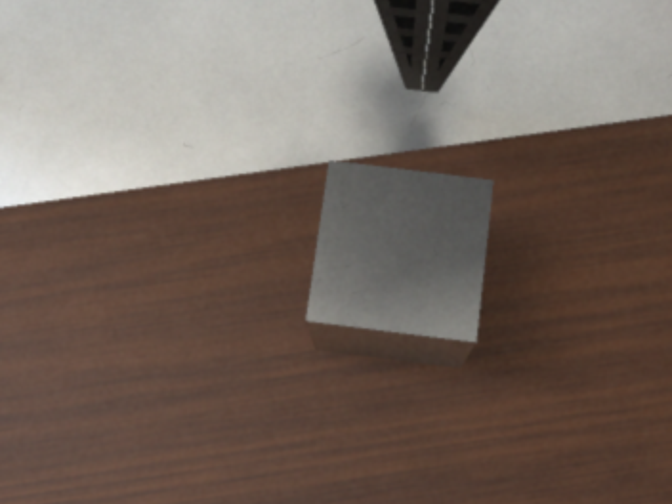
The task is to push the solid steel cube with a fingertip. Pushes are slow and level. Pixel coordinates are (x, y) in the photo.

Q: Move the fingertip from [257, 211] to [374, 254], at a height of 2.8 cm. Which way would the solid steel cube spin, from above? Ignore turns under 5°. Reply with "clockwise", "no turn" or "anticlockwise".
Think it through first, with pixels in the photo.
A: In the photo, it goes mostly right.
The center of mass is at [398, 270]. Projected to the push's height, it's at [399, 261].
The push's line passes through the center of mass.
Pushing right, through the center of mass, slides it with almost no turn.
Answer: no turn
